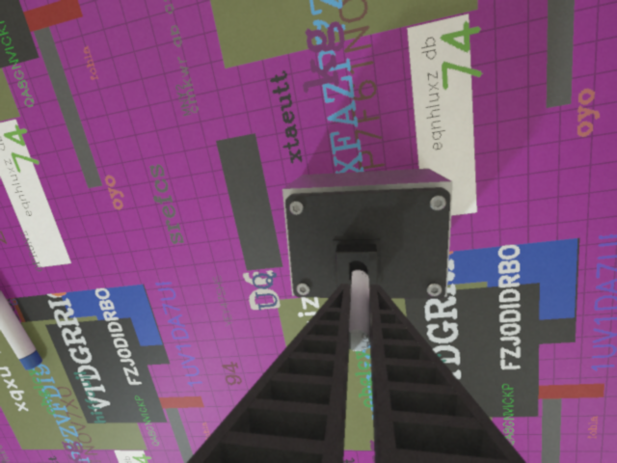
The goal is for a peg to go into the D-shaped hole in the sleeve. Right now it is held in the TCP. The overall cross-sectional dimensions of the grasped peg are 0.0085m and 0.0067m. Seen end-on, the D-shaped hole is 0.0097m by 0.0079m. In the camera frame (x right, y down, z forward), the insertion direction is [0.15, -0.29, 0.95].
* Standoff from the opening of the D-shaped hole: 6.8 mm
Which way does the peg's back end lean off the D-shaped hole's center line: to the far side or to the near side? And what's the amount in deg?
6° to the far side
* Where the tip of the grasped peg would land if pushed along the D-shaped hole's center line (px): (358,272)
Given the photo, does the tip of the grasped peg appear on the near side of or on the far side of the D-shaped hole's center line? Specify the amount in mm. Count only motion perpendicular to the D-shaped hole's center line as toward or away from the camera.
0.2 mm to the far side
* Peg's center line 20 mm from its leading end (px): (357,307)
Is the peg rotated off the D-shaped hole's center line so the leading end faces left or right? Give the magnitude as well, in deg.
0°
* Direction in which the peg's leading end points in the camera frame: [0.15, -0.39, 0.91]
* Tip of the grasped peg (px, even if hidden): (358,278)
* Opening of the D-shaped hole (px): (356,271)
